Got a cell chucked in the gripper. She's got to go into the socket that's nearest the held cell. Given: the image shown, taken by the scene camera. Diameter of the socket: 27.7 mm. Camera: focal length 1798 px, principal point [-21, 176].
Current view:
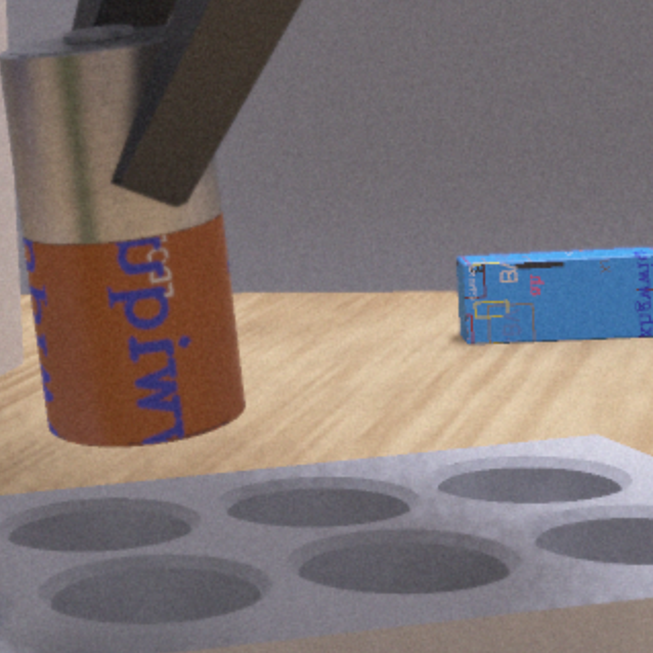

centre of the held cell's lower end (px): [146, 416]
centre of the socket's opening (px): [154, 586]
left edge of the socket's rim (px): [50, 591]
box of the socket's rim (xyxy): [50, 557, 259, 620]
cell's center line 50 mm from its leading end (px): [98, 39]
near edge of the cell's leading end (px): [149, 447]
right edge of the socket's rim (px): [259, 582]
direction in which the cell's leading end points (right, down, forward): [0.14, 0.98, 0.15]
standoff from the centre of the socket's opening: 22.8 mm
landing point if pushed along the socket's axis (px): [157, 587]
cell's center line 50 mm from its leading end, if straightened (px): [123, 35]
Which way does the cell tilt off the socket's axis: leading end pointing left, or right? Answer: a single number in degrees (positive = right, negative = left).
3.6
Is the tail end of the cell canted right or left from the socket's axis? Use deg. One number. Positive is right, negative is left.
-3.6
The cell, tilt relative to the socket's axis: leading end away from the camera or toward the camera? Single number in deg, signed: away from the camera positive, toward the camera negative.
5.4
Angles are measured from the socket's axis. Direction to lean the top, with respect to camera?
Away from the camera.
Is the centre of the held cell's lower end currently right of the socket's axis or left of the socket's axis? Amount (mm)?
right, 0.3 mm
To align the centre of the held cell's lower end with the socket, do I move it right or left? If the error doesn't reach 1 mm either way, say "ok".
ok
